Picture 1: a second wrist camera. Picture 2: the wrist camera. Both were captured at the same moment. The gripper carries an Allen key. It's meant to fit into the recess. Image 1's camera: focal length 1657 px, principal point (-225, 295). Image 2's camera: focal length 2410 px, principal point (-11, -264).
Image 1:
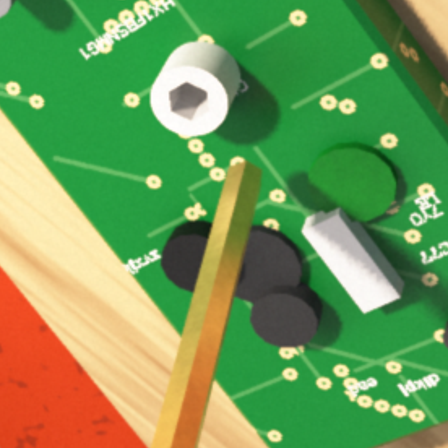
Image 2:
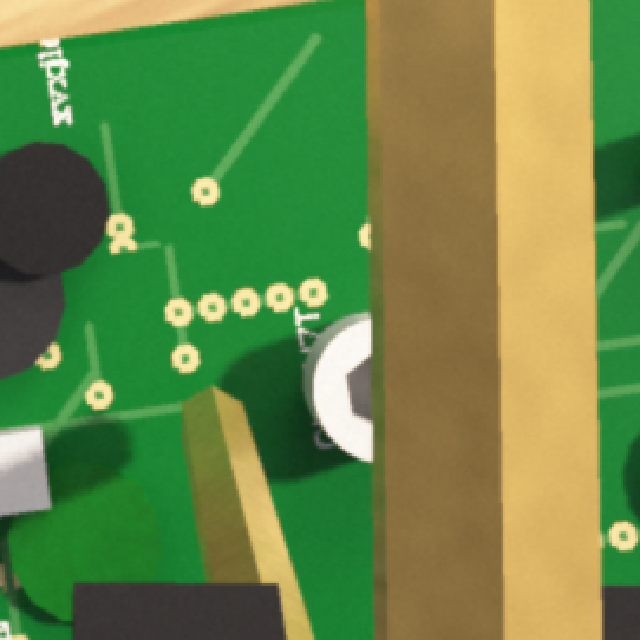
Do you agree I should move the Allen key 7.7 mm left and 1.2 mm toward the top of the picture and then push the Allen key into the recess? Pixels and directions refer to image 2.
Not yet. That move goes the wrong way. Swing the Allen key's rear end 5° toward the top of the picture, pivoting on its tip. Turn it 8° counterclockwise, as seen from its rear end. Shift the Allen key 7.7 mm right and 1.2 mm toward the top of the picture. Then push it straight in.
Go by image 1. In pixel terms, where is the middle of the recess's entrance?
(188, 101)
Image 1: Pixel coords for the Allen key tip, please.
(245, 175)
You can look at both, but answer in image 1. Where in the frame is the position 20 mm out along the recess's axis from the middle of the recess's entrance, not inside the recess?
(122, 227)
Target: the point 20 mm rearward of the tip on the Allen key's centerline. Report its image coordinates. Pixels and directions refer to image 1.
(211, 306)
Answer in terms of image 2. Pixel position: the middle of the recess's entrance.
(383, 390)
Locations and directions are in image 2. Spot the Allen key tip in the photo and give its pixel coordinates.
(211, 419)
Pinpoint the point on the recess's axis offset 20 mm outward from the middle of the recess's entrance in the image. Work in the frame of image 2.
(457, 440)
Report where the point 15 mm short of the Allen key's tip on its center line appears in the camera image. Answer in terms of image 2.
(229, 496)
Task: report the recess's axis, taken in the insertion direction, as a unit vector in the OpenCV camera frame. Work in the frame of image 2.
[0.03, 0.18, 0.98]
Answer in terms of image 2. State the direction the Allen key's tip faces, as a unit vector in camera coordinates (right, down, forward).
[0.05, 0.09, 1.00]
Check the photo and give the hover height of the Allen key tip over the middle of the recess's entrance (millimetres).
0.3
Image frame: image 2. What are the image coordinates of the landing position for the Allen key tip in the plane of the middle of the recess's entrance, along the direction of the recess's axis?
(211, 419)
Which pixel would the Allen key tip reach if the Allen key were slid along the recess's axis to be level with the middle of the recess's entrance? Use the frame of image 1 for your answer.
(246, 173)
